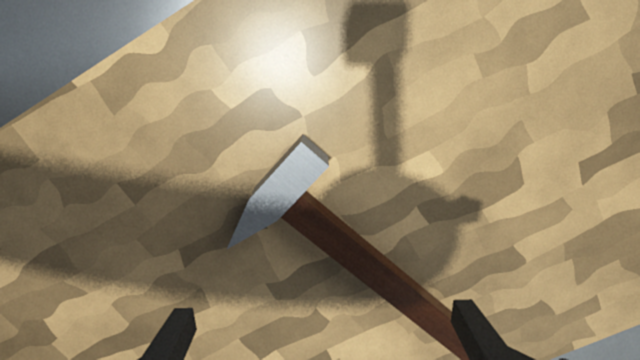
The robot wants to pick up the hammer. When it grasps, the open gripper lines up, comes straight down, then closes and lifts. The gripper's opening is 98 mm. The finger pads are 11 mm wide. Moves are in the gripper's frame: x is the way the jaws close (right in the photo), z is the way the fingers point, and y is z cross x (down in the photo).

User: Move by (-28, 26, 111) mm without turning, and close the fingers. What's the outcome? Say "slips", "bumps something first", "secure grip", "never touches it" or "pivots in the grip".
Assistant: bumps something first

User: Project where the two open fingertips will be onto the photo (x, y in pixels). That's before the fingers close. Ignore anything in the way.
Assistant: (211, 238) and (351, 234)

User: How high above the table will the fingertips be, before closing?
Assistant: 13 mm

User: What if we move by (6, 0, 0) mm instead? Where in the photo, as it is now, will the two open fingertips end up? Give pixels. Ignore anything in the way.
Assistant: (210, 318) and (467, 311)

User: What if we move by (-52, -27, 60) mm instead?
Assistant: (122, 197) and (313, 191)

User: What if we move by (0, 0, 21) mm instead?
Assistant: (210, 285) and (434, 278)

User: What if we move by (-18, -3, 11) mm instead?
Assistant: (159, 296) and (398, 288)
